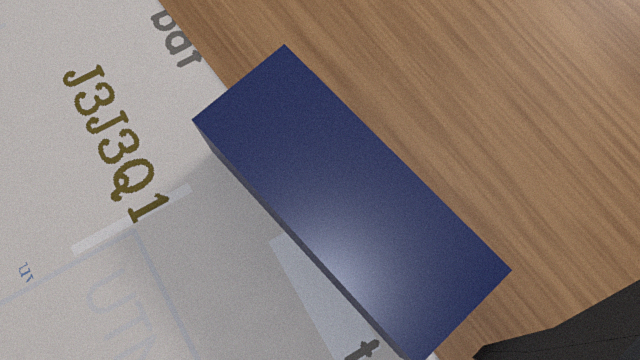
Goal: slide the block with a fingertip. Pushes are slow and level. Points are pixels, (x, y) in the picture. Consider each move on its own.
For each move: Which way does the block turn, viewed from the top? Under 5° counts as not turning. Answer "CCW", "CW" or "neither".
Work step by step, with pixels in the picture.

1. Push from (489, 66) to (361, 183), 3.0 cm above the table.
Center of mass: (343, 203)
Looking along the push, its line passes 0.1 cm left of the center of mass.
That leaves almost no lever to turn it.
Answer: neither

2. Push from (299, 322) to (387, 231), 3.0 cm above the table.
Center of mass: (343, 203)
Looking along the push, its line passes 1.8 cm right of the center of mass.
Pushing on the right turns it counterclockwise.
Answer: CCW

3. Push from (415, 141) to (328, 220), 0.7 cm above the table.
Center of mass: (343, 203)
The line of the push goes through the center of mass.
That leaves almost no lever to turn it.
Answer: neither

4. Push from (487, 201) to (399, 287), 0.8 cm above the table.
Center of mass: (343, 203)
Looking along the push, its line passes 3.5 cm left of the center of mass.
Pushing on the left turns it clockwise.
Answer: CW

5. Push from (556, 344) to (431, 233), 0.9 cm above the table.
Center of mass: (343, 203)
Looking along the push, its line passes 1.5 cm right of the center of mass.
Pushing on the right turns it counterclockwise.
Answer: CCW
